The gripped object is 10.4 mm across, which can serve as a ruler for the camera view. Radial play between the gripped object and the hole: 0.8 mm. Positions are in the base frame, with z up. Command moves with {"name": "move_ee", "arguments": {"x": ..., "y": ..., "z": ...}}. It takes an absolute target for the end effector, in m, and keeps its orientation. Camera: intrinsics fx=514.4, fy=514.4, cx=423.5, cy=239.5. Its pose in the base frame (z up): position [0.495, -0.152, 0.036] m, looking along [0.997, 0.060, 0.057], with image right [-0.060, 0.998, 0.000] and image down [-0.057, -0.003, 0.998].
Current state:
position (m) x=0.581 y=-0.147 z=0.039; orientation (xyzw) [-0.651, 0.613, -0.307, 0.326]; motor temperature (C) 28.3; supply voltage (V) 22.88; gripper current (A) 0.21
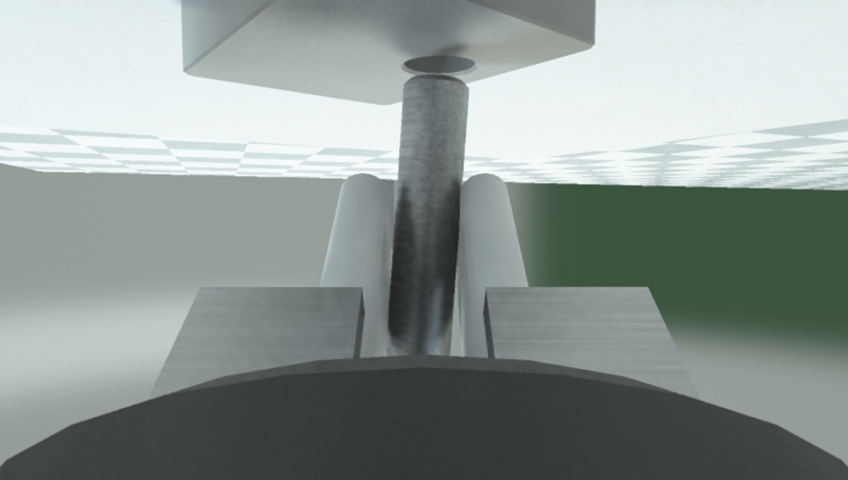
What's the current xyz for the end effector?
x=0.581 y=-0.147 z=0.039
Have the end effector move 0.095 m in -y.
{"name": "move_ee", "arguments": {"x": 0.581, "y": -0.242, "z": 0.039}}
